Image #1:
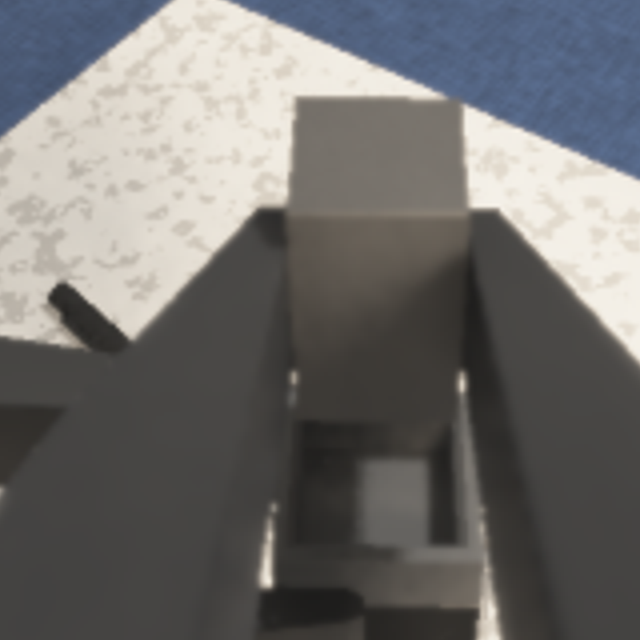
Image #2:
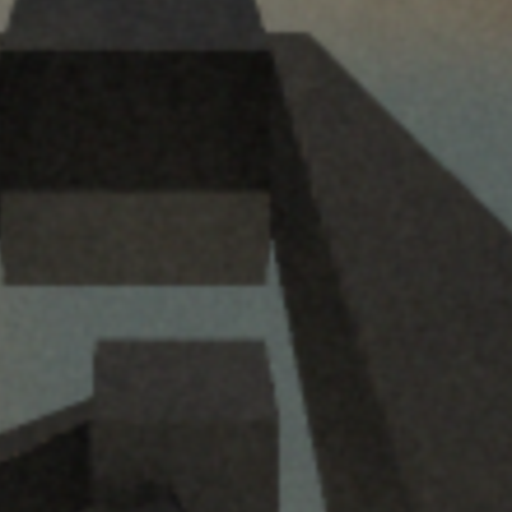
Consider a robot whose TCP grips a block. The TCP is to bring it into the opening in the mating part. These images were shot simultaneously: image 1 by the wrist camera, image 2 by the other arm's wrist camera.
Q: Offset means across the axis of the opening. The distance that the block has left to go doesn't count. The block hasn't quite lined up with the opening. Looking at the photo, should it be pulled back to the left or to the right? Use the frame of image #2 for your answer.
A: It should be pulled back to the left.

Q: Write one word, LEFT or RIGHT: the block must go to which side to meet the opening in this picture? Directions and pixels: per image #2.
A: LEFT
